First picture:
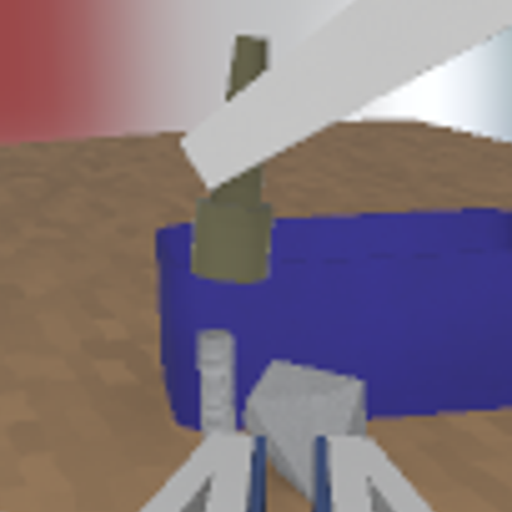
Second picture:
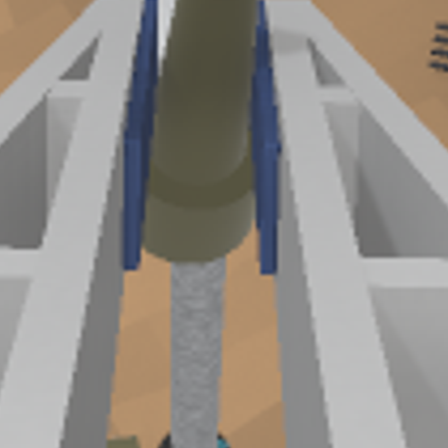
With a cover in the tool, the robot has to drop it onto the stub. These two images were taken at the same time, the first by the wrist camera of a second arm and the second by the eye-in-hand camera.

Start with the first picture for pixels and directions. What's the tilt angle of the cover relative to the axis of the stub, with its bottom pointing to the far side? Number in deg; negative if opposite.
-1

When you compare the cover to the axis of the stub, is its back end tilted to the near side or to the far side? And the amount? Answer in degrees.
1 degree to the far side

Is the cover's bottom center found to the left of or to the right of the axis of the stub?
Right

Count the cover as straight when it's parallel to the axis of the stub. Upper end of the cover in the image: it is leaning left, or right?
right

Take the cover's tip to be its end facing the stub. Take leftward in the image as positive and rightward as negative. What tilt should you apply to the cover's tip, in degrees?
-8°

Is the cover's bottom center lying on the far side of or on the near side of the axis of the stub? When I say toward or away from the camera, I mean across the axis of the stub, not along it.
Near side

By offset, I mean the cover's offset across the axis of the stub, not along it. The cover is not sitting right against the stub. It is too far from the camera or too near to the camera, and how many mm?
Too near to the camera, by 2.0 mm.
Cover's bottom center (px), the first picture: [228, 274]
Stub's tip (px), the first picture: [215, 334]
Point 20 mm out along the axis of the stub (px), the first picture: [210, 226]
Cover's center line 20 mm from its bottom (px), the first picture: [239, 164]
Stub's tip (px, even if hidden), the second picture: [198, 229]
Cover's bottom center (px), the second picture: [187, 198]
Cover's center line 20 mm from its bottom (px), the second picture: [201, 104]
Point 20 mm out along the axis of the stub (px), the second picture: [200, 123]
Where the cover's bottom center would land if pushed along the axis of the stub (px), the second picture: [187, 256]
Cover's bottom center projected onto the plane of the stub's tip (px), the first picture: [230, 336]

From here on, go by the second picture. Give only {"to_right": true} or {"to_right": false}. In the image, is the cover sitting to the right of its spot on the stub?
{"to_right": false}

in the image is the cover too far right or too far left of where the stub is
too far left
